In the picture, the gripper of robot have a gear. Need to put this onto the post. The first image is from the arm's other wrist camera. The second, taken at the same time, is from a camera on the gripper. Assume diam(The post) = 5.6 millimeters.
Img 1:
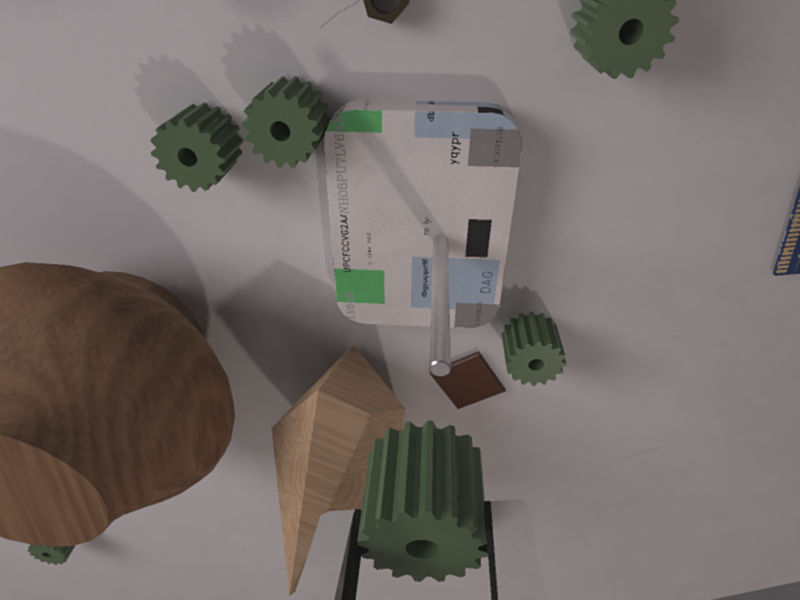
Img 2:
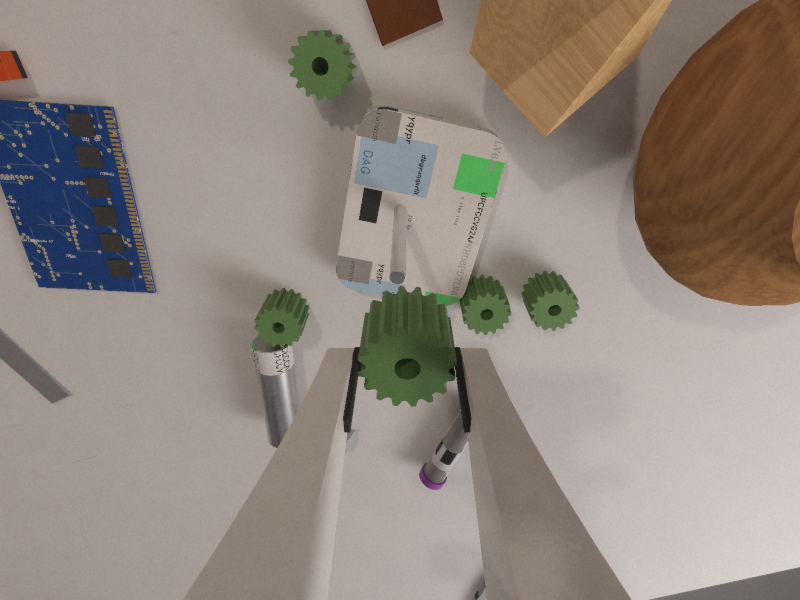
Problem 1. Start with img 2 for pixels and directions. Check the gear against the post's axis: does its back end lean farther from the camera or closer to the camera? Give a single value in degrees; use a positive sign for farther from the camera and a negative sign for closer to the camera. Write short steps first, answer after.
If it were straight, the gear would be seen about 32° from end-on
It's seen about 32° from end-on
Its back end leans 32 - 32 = 0°
Answer: 0
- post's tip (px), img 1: [440, 369]
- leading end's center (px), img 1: [425, 458]
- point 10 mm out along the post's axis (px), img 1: [440, 397]
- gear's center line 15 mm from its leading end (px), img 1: [423, 522]
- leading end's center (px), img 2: [407, 324]
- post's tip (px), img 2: [397, 277]
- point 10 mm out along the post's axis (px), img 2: [397, 292]
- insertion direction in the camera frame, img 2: [0.00, -0.49, 0.87]
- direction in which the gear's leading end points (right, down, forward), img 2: [0.00, -0.49, 0.87]
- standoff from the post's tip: 28.1 mm
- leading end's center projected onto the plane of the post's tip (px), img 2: [407, 278]
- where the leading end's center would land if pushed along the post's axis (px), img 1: [428, 369]

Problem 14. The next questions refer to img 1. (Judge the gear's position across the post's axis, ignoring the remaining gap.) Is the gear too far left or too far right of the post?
left

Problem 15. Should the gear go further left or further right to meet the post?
right
